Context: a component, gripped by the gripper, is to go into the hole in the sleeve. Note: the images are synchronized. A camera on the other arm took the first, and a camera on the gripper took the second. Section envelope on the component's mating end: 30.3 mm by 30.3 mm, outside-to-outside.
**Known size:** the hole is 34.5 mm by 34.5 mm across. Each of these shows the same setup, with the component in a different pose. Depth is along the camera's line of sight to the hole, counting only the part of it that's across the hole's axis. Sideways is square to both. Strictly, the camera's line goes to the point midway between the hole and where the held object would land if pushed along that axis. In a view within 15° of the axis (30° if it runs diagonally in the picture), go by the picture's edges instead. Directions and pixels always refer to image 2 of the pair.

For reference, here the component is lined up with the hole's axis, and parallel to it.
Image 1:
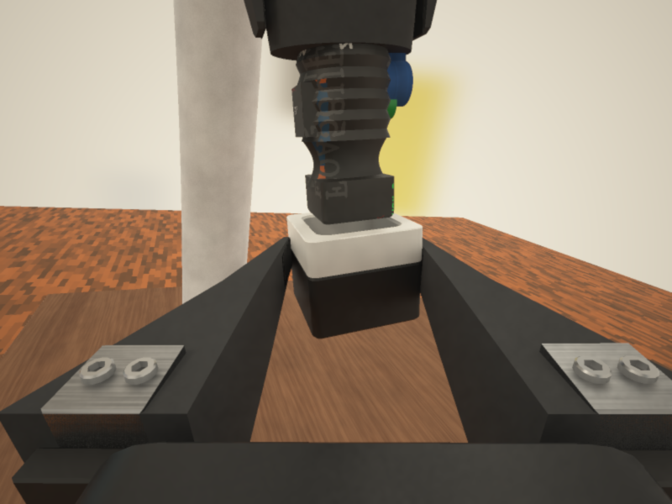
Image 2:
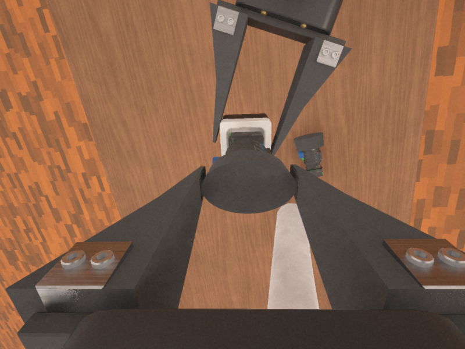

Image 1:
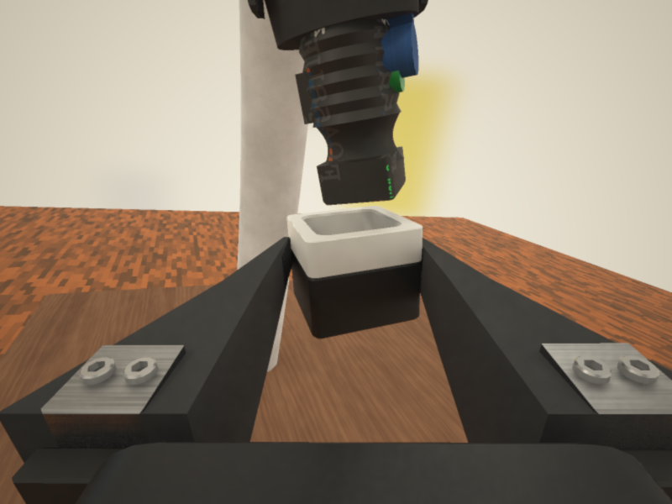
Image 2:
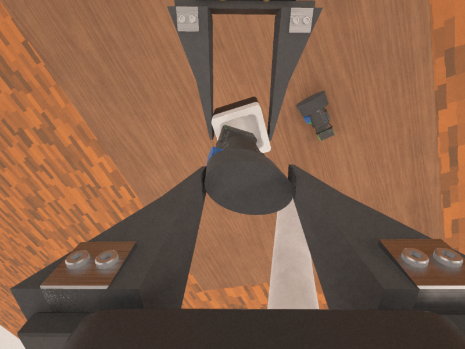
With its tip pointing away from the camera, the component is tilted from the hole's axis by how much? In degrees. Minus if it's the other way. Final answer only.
+2
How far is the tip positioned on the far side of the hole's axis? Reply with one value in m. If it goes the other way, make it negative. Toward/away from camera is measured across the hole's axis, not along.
+0.0033
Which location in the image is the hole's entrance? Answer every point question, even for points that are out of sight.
(242,136)

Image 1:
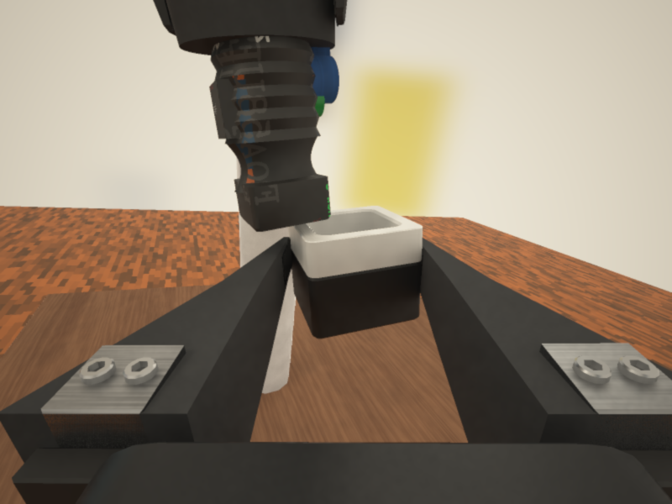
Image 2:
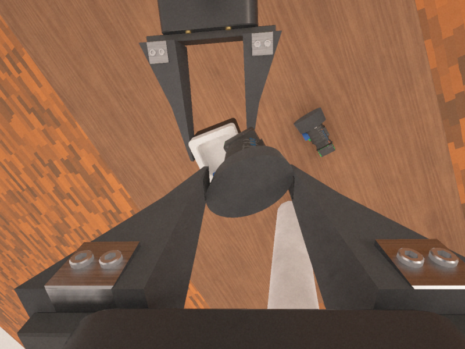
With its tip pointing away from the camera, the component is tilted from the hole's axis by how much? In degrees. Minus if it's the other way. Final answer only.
+1
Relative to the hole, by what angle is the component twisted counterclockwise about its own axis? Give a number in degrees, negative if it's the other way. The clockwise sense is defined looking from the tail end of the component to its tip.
+9
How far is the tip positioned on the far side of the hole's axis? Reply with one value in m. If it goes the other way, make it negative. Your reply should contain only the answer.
-0.0152
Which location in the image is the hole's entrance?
(219,156)

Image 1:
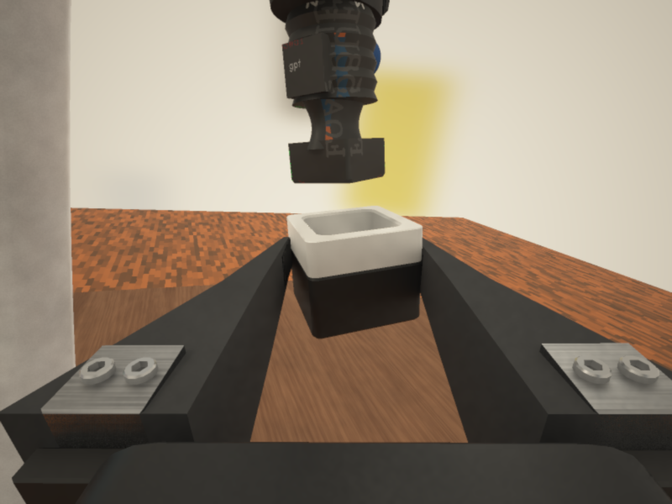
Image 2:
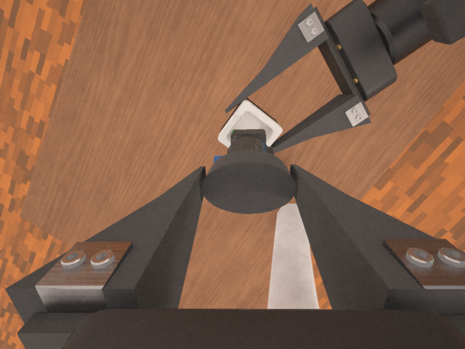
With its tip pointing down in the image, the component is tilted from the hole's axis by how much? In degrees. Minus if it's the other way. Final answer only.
-2
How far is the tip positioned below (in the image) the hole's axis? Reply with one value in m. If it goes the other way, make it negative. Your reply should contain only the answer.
+0.0053
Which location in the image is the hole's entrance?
(249,134)

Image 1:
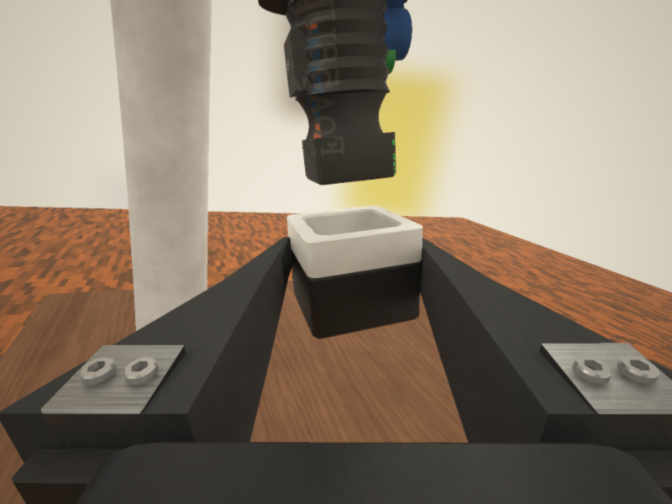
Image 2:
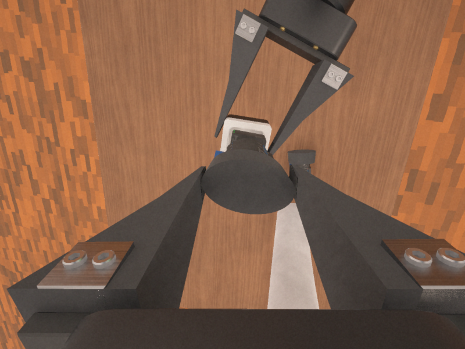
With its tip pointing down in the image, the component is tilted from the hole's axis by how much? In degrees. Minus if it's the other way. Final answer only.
-2
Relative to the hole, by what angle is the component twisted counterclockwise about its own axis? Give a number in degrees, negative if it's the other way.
-2
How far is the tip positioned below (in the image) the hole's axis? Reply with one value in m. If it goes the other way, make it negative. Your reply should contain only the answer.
-0.0037
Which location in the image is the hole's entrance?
(244,146)

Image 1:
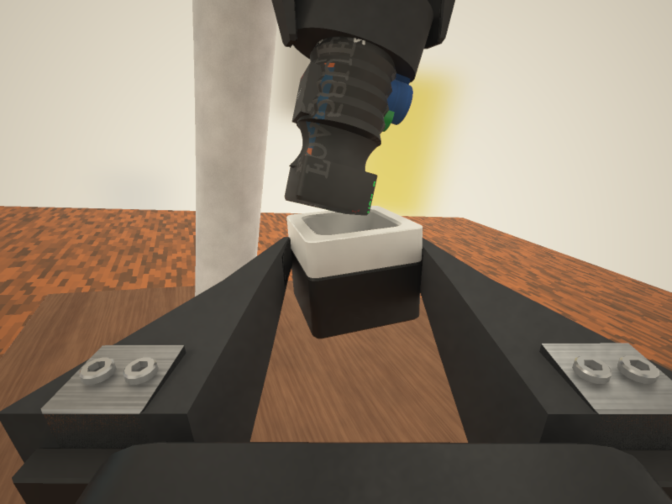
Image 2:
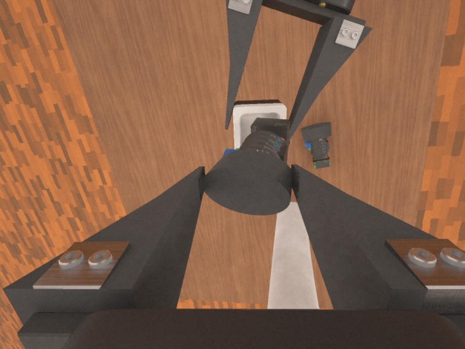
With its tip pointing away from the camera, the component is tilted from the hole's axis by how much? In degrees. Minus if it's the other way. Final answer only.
-4
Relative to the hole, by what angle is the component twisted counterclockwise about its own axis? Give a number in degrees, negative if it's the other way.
0
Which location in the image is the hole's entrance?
(259,132)
